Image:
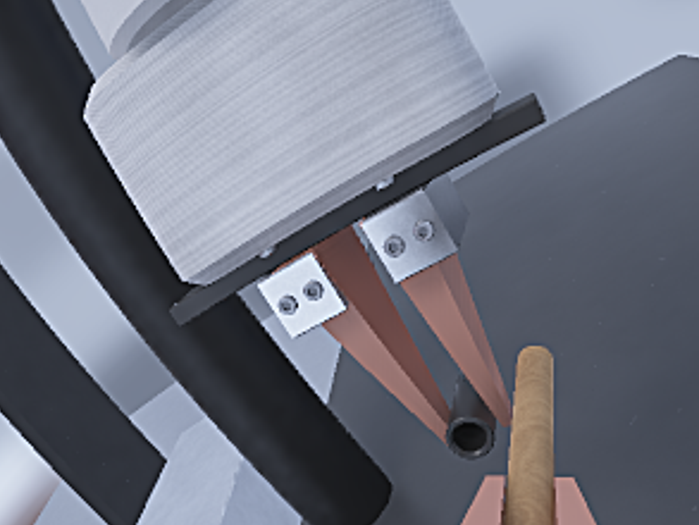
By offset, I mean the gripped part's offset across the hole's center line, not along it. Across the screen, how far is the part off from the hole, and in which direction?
15.3 mm to the right
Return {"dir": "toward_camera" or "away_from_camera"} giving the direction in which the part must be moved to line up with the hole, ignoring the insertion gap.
{"dir": "away_from_camera"}
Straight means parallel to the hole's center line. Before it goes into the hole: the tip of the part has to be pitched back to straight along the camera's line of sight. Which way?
Away from the lens
